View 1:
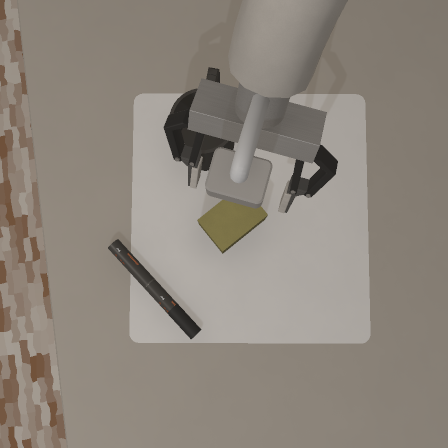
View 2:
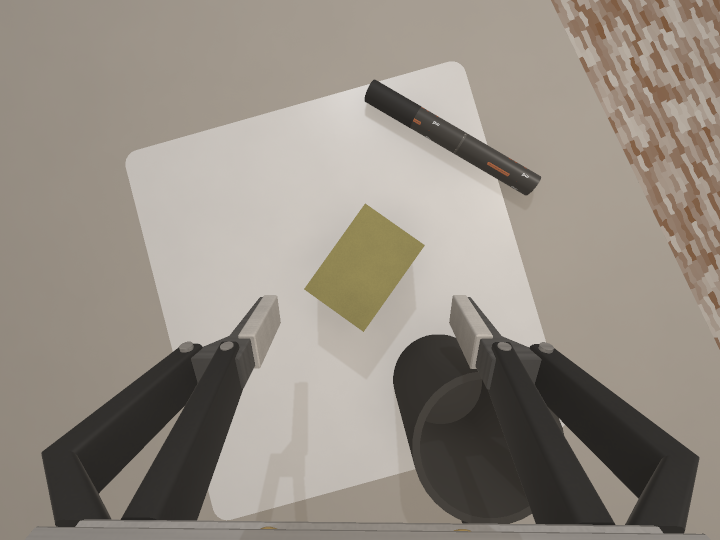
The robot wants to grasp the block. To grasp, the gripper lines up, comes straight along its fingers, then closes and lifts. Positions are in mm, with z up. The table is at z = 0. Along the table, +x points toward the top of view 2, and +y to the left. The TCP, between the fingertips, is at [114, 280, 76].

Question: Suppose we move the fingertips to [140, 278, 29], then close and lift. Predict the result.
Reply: It's held firmly, and lifts cleanly.

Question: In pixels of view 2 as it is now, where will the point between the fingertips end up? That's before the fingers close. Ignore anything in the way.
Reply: [367, 263]

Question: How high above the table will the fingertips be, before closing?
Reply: 29 mm
